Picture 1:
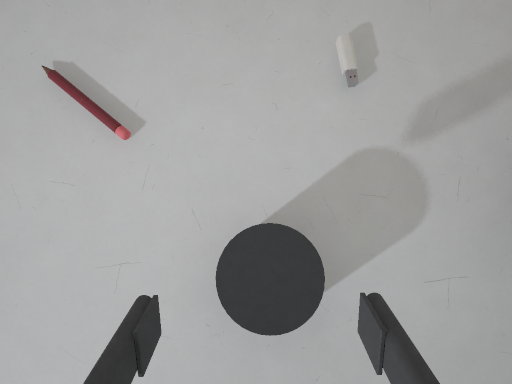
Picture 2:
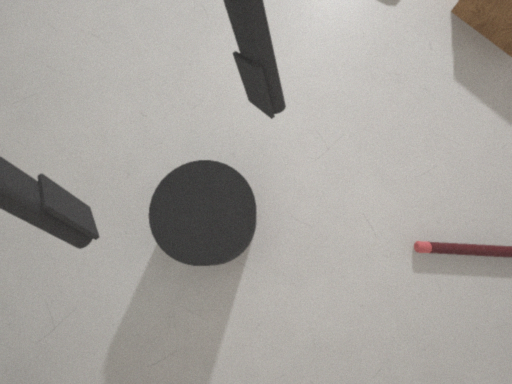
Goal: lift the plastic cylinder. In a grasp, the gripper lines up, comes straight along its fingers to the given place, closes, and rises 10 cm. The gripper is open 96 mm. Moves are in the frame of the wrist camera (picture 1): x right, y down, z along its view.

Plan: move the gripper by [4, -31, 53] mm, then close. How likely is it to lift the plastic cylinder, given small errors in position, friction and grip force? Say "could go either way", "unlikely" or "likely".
could go either way
